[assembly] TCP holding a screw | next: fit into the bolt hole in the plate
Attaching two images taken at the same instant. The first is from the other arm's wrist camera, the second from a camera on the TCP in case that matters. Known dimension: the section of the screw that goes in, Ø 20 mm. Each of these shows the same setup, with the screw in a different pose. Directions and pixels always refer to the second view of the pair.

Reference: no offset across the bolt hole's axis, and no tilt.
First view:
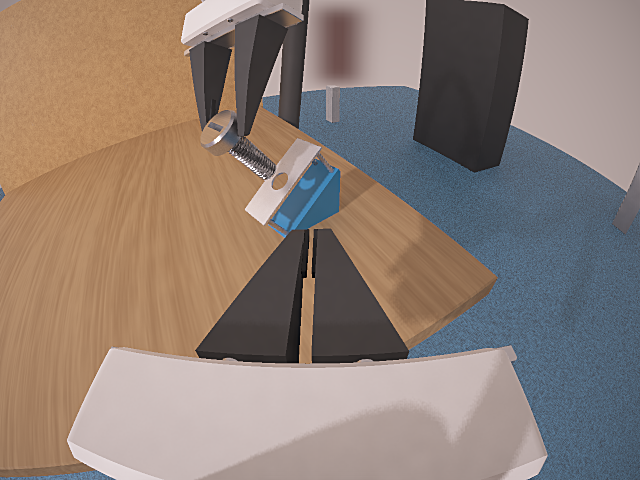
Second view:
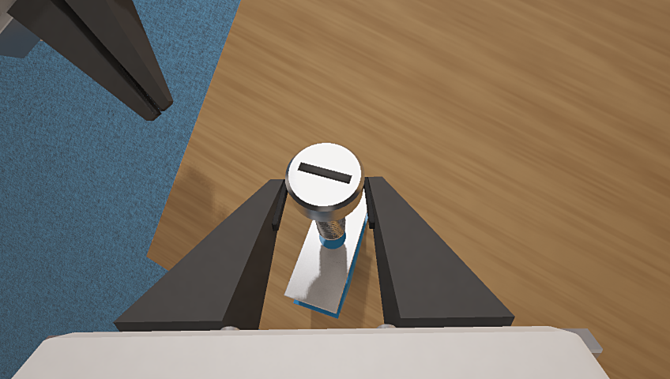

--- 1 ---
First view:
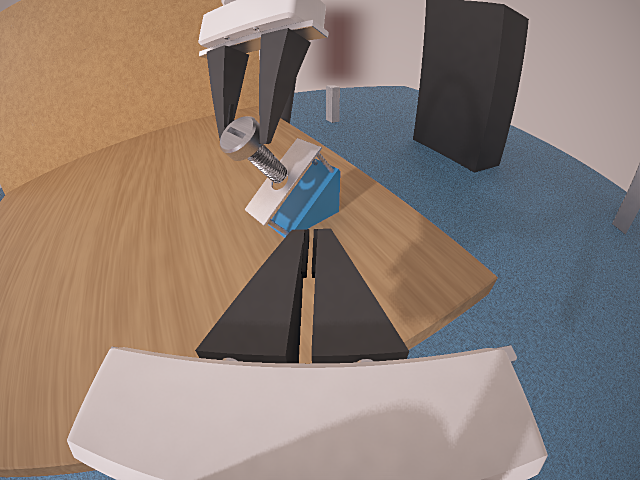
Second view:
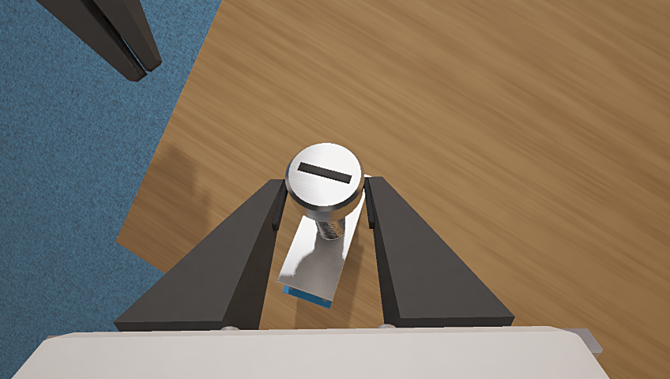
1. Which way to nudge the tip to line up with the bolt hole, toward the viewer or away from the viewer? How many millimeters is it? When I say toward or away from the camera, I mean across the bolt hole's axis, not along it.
5.4 mm away

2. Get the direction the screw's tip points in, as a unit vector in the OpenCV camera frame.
[0.03, 0.46, 0.89]

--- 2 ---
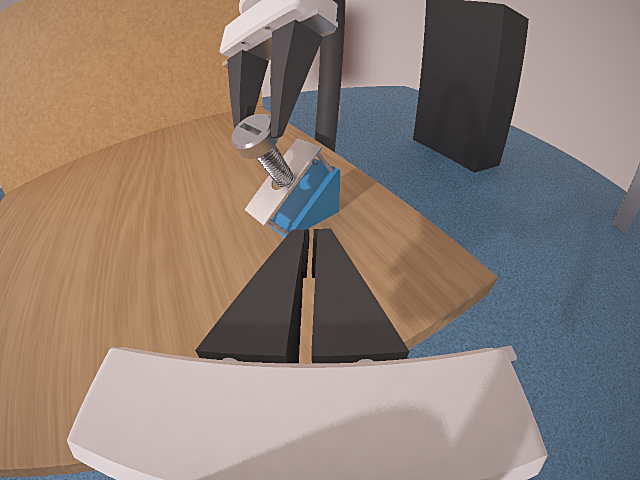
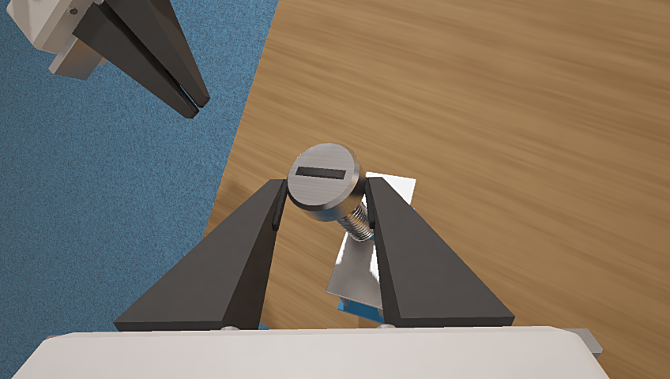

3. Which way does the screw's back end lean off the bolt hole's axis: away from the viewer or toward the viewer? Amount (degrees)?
4° toward

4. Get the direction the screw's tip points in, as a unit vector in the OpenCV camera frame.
[0.34, 0.46, 0.82]

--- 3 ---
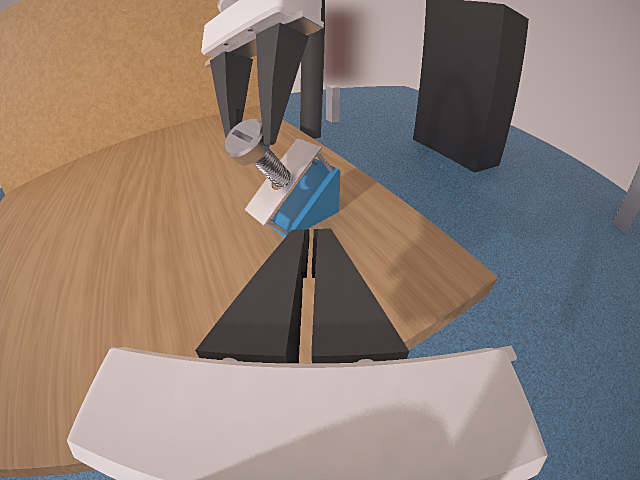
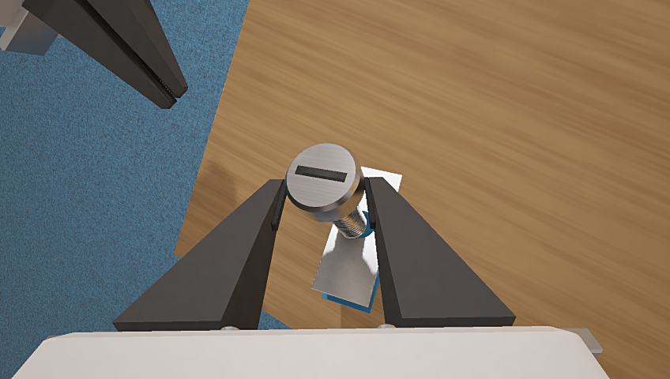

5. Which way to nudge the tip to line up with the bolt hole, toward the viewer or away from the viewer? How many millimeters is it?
0.5 mm away

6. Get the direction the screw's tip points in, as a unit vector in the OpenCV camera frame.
[0.26, 0.43, 0.86]

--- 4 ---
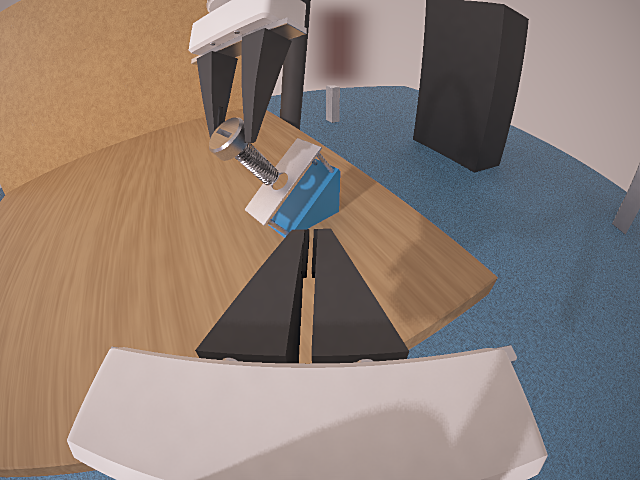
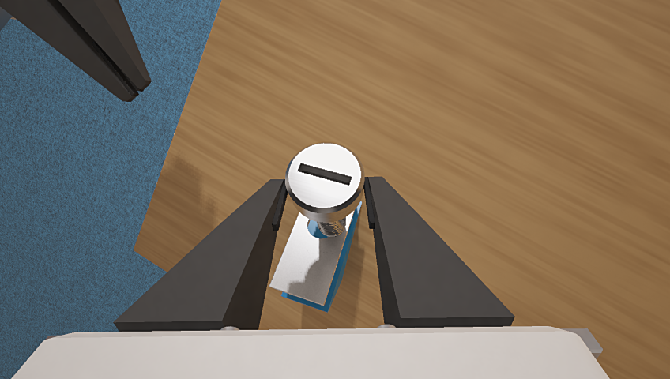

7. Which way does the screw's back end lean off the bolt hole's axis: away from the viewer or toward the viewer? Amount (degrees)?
2° toward

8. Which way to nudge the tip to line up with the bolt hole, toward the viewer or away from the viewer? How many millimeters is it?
2.0 mm away

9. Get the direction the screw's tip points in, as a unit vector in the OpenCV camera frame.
[0.04, 0.42, 0.91]

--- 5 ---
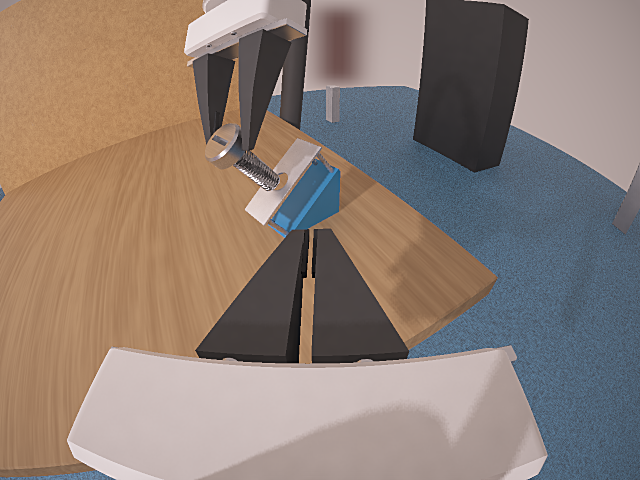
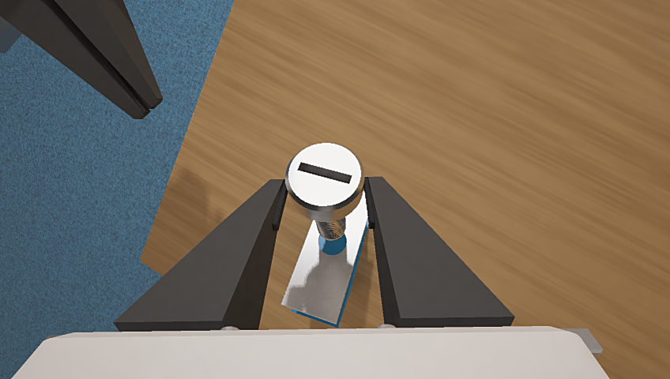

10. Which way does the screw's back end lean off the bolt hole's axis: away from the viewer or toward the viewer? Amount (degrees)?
0°

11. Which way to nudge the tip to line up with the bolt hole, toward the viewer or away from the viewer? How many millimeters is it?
6.9 mm toward

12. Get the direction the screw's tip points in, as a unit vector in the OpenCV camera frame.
[0.04, 0.46, 0.89]
